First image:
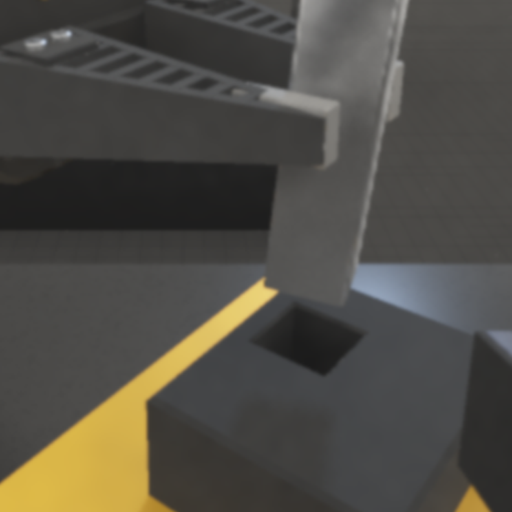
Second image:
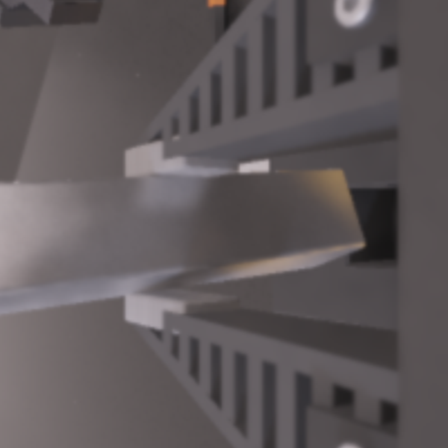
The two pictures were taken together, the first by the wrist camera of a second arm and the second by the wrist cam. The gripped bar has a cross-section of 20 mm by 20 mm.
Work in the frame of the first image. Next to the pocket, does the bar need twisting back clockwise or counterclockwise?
clockwise

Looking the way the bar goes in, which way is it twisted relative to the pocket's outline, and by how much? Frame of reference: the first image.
Counterclockwise, 18°

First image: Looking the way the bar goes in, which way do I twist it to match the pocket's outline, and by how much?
Clockwise, 18°

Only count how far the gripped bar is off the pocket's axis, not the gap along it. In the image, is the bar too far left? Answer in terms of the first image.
Yes

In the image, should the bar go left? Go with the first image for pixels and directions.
No

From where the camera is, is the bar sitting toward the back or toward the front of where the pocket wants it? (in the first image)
front

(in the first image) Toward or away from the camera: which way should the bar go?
Away from the camera

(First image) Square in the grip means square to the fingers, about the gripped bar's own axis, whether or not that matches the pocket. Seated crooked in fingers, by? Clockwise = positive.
-18°

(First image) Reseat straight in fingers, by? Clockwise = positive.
+18°

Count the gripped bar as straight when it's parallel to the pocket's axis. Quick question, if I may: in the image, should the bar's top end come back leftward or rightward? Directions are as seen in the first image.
It should come back 3° leftward.

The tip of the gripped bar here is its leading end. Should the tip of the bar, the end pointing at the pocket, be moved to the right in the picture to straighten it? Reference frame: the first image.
Yes

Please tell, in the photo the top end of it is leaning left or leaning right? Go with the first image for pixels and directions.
right

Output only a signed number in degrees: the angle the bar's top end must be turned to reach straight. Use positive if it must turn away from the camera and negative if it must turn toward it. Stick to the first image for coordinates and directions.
-2

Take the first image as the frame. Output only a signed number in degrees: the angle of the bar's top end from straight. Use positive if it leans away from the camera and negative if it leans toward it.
2

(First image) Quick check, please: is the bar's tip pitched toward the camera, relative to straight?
Yes
